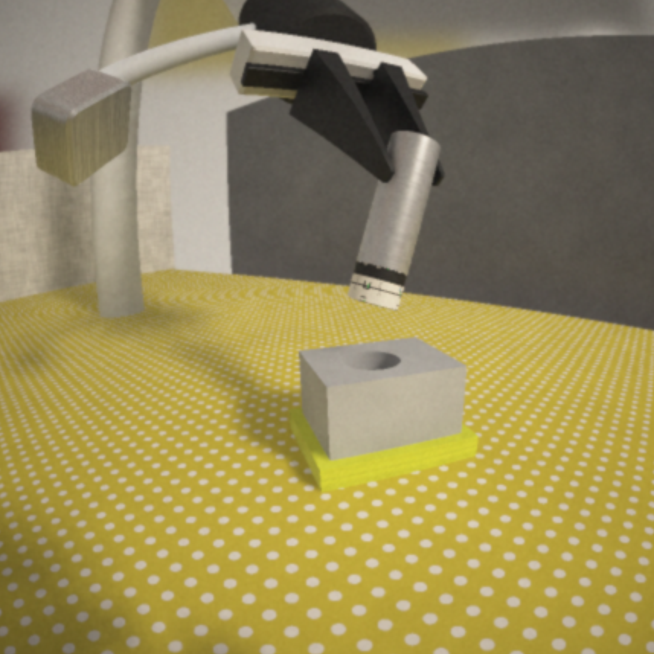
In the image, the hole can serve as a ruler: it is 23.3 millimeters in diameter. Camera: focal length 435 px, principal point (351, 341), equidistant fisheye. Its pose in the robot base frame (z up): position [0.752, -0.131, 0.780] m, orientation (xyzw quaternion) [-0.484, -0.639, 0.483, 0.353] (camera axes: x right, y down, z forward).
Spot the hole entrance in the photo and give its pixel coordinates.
(372, 360)
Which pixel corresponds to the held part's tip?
(372, 303)
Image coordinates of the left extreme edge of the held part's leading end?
(347, 296)
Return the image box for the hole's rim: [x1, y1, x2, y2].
[343, 351, 400, 370]
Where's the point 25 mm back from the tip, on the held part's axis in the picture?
(388, 243)
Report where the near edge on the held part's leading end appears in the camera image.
(373, 305)
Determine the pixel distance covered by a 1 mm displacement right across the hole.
2.5
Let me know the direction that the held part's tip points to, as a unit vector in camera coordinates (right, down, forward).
[-0.26, 0.96, 0.13]
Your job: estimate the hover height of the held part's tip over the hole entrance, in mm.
22.4
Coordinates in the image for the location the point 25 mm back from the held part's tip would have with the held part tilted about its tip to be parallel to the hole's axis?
(371, 241)
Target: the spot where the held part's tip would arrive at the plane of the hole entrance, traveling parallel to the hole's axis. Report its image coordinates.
(372, 356)
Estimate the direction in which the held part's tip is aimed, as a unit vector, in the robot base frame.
[0.22, -0.22, -0.95]
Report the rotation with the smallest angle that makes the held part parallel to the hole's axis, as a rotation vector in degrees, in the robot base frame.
[13, 13, 0]
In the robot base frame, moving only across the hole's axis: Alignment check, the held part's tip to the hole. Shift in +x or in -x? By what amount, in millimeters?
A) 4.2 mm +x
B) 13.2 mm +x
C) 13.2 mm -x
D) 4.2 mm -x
A
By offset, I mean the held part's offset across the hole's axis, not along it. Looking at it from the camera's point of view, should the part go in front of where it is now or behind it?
front
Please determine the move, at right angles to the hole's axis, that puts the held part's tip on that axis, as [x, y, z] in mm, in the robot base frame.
[4.2, 0.9, 0.0]
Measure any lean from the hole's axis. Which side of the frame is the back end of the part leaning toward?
Right
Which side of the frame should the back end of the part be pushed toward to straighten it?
Left
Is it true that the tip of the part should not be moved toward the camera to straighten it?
Yes
